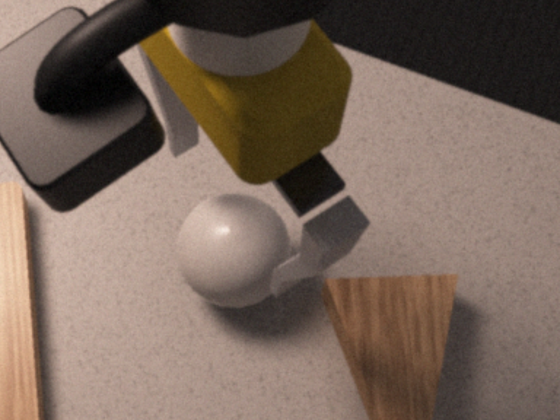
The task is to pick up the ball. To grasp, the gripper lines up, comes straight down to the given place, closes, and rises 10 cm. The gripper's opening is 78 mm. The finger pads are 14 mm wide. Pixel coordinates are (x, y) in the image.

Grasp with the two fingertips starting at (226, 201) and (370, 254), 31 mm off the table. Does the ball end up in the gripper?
No
